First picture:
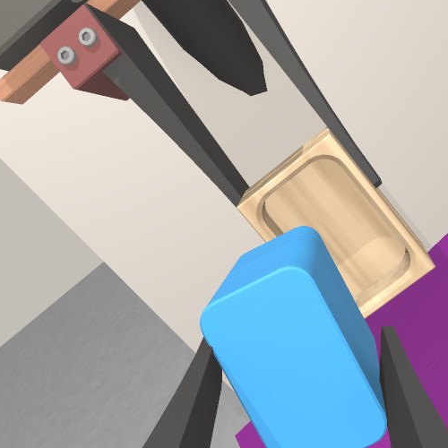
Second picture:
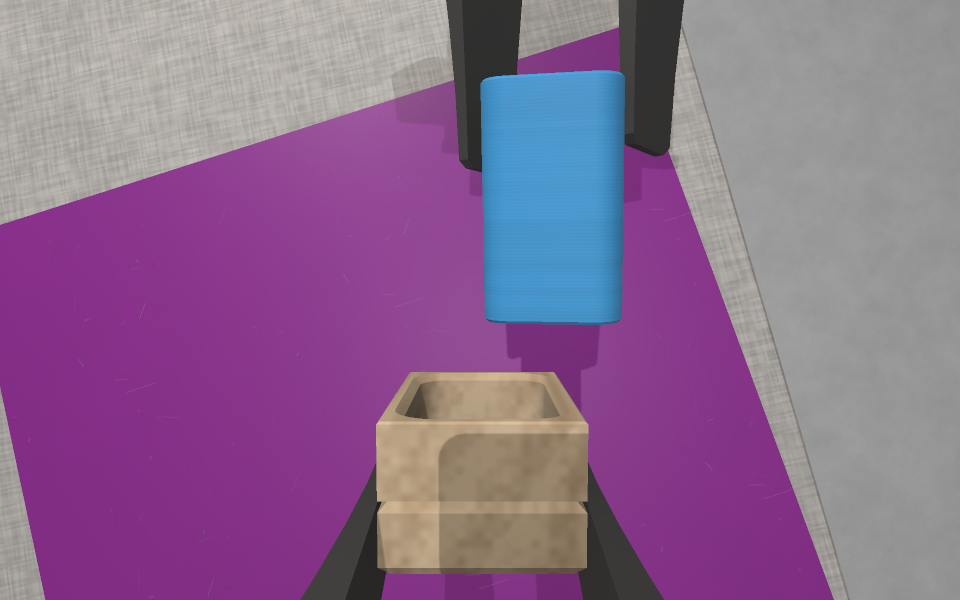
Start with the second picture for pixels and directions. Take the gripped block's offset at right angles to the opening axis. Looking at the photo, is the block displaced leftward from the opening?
No
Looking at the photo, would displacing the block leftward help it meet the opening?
Yes
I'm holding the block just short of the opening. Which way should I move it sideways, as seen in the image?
Left.
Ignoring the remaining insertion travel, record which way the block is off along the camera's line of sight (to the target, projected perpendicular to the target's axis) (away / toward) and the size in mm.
Away, 6.0 mm
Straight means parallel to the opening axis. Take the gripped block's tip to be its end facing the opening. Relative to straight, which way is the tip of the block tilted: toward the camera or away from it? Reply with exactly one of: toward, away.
away
